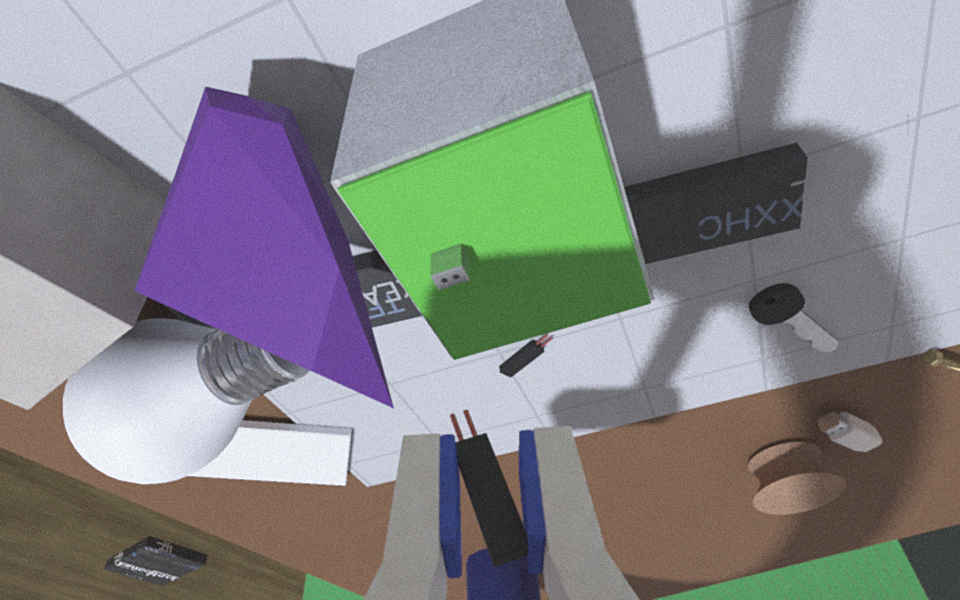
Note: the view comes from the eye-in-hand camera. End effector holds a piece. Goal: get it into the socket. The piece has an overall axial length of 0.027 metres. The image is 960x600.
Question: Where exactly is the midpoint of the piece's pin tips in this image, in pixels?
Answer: (459, 413)

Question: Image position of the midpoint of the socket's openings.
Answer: (450, 279)

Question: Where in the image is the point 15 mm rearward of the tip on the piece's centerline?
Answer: (486, 485)

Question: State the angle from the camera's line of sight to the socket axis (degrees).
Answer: 43.5°

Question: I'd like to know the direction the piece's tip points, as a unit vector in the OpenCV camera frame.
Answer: [-0.31, -0.67, 0.67]

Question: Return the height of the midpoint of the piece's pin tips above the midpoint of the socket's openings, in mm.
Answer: 28.0 mm

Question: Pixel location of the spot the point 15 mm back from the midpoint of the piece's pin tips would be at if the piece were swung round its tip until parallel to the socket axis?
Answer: (460, 490)

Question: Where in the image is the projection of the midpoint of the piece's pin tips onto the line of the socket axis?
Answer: (451, 390)

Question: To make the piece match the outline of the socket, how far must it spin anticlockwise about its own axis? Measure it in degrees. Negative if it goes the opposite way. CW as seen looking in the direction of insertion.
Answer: +19.4

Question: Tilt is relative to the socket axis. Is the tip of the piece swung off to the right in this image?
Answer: No.

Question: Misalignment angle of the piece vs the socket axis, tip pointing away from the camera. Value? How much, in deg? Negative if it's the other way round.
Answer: +0.5

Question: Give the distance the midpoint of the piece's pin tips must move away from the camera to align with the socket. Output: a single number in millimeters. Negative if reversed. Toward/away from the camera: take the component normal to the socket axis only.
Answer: -6.8

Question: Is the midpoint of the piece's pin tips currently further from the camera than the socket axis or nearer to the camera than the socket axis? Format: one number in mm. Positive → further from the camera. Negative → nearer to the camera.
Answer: +6.8

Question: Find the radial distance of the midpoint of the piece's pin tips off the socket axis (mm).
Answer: 6.9 mm
